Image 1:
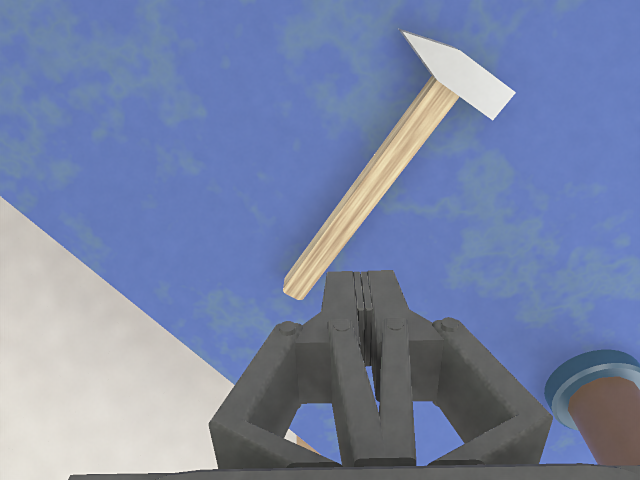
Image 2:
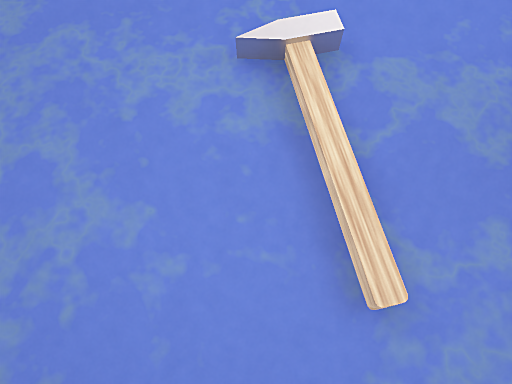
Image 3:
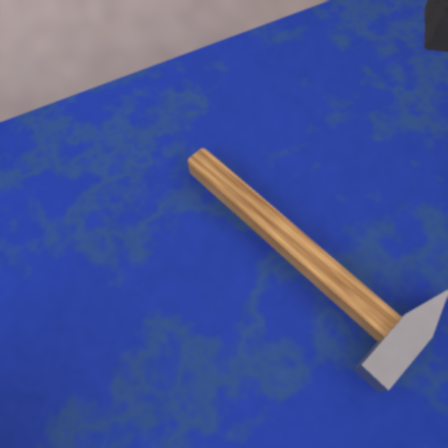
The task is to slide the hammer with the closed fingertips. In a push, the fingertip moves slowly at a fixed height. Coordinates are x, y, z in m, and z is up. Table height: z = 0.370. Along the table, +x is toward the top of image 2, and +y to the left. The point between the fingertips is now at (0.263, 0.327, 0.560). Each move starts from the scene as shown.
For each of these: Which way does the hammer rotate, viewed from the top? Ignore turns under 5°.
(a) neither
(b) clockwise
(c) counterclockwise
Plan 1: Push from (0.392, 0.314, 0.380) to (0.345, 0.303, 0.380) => a
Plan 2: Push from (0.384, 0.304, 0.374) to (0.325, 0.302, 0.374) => a
